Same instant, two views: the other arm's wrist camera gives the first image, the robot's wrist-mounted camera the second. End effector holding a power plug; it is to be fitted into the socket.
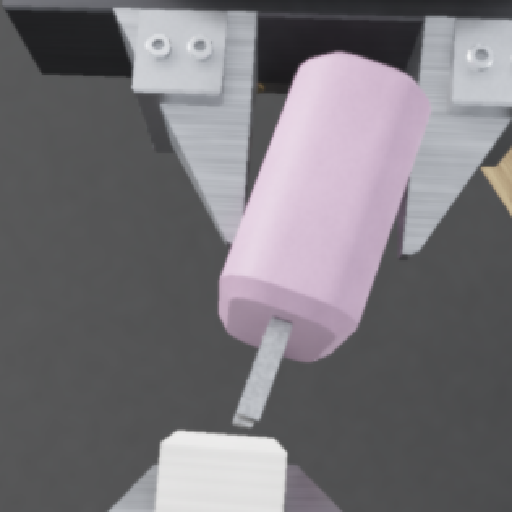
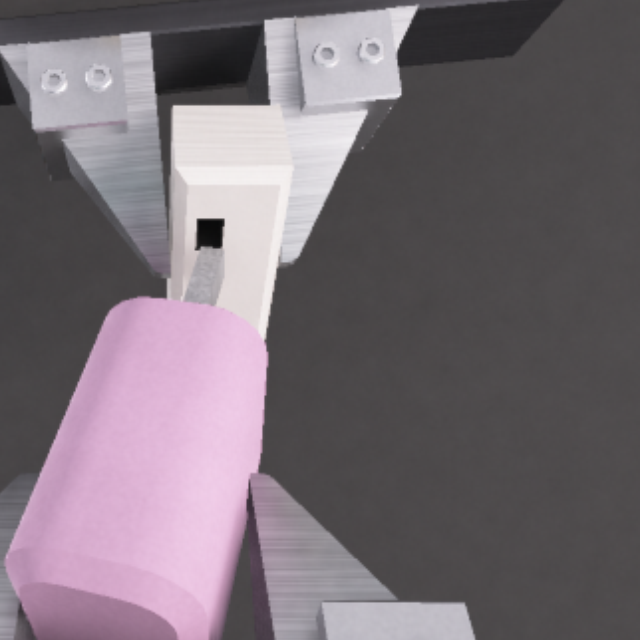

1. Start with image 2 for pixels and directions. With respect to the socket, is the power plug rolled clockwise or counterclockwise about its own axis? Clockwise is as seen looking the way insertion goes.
counterclockwise
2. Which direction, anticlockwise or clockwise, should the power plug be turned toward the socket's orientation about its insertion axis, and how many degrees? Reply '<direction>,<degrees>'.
clockwise,4
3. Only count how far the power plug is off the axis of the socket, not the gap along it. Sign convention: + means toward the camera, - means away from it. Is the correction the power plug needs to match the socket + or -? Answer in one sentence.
The correction is +.
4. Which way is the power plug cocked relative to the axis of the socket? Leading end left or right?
right
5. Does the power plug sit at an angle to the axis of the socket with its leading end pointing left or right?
right
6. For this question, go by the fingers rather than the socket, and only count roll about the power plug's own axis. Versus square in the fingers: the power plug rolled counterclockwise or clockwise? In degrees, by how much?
counterclockwise, 4°
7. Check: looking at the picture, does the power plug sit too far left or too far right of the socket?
Too far right
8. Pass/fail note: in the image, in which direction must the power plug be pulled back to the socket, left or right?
Left
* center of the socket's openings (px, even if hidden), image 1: [248, 441]
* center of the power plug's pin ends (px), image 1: [243, 424]
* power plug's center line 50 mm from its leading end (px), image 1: [327, 189]
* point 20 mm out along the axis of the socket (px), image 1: [256, 336]
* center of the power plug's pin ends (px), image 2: [213, 305]
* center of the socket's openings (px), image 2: [206, 281]
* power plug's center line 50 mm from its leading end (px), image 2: [140, 549]
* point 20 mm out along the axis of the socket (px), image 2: [212, 364]
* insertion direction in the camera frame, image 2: [0.01, -0.75, 0.67]
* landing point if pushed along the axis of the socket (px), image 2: [212, 293]
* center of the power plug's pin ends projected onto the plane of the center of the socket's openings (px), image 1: [241, 441]
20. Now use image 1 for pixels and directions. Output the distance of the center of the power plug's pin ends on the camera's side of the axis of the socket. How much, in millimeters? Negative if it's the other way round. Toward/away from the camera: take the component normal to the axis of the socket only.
-2.8
